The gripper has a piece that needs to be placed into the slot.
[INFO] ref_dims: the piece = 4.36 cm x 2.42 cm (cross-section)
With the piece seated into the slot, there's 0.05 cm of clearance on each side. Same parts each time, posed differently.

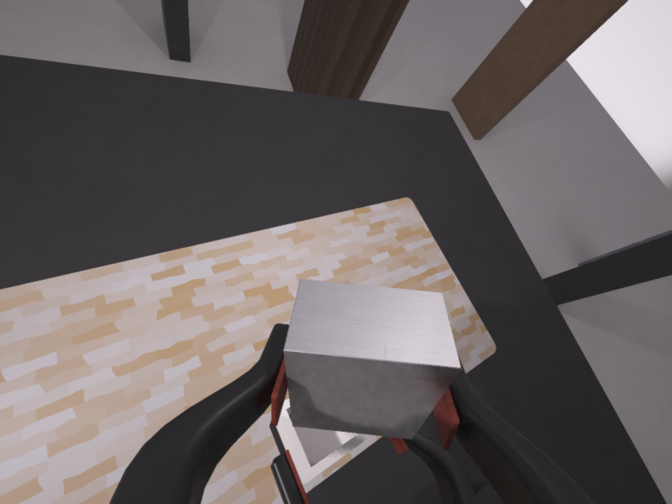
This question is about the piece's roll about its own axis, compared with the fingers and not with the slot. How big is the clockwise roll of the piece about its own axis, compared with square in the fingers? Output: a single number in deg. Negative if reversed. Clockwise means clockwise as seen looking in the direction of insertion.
-2

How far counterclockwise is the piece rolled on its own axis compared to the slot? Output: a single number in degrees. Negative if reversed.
-36

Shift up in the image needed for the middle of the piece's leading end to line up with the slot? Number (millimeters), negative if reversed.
2.5

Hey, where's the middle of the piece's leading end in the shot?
[353, 398]

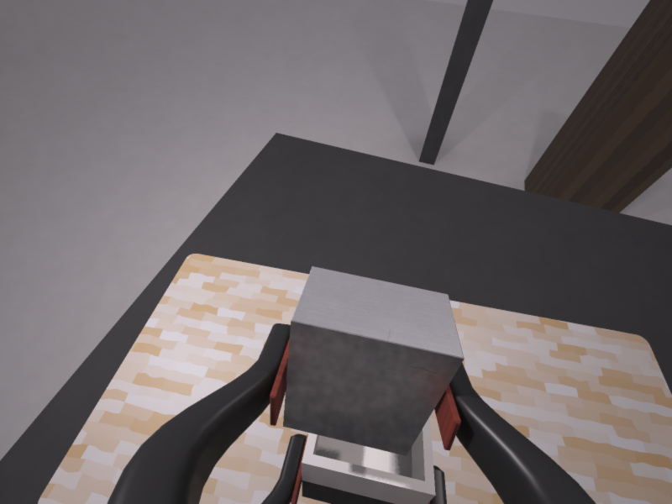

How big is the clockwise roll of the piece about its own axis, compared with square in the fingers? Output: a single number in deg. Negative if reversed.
3

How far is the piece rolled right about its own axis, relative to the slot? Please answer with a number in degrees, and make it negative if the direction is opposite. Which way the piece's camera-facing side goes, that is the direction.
1

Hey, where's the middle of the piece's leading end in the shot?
[347, 407]

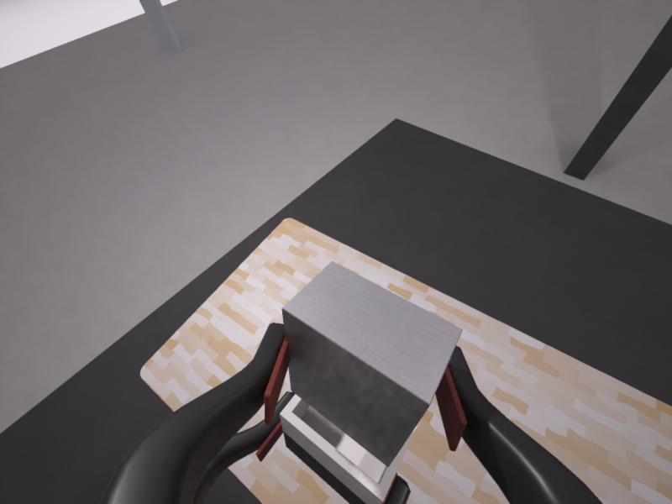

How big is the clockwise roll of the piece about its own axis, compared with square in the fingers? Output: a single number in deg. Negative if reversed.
29

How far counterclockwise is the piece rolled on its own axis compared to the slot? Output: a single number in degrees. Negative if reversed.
0

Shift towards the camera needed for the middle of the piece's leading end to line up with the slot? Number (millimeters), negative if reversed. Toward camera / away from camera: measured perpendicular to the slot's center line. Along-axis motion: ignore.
0.2

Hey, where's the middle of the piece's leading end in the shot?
[353, 398]

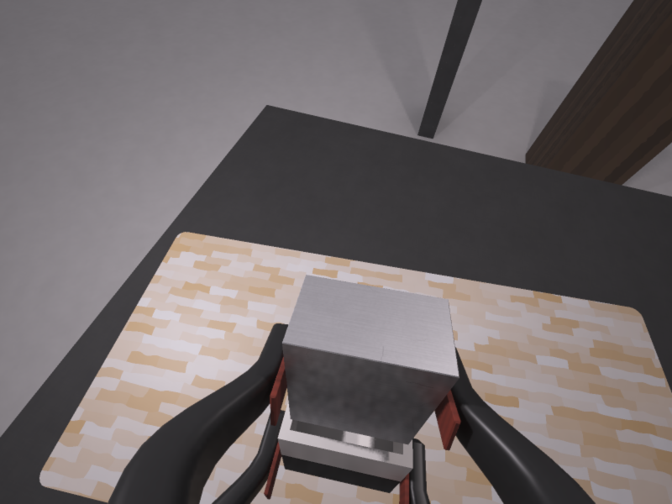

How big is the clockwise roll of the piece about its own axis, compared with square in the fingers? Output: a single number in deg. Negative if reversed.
4

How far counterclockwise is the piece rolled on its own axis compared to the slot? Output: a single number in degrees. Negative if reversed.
0

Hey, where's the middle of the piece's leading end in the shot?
[352, 398]

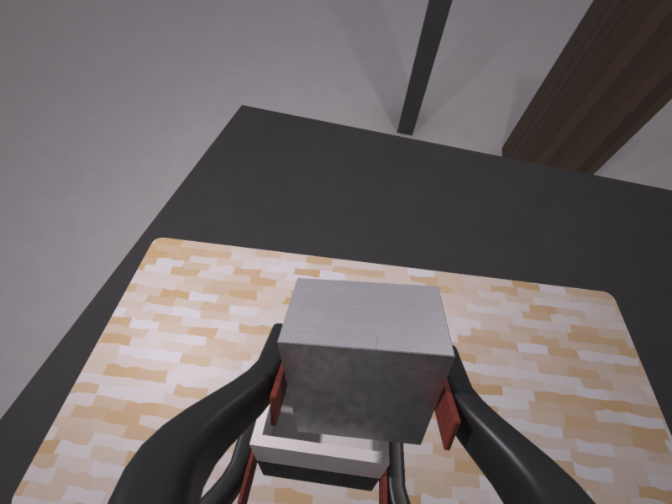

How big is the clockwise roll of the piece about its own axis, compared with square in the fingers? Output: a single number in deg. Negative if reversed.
0

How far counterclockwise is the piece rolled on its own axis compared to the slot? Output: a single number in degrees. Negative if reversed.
0

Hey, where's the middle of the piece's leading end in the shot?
[359, 404]

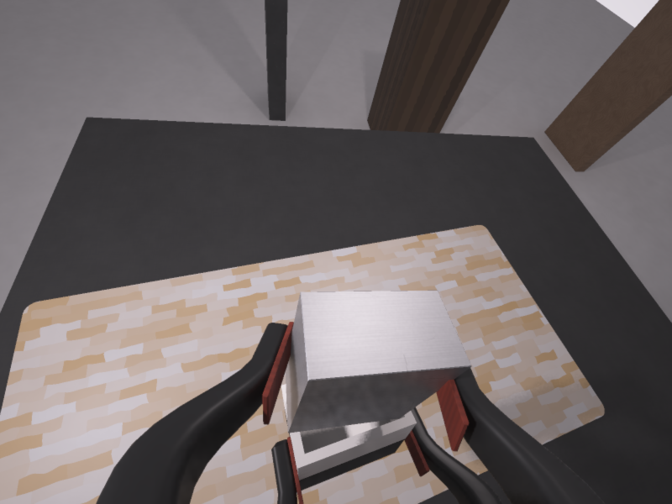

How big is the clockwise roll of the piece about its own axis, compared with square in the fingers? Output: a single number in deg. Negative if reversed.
-16

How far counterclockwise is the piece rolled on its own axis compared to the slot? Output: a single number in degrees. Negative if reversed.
-9

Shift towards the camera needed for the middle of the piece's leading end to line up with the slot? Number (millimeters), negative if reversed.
-1.9

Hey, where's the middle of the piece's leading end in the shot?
[341, 391]
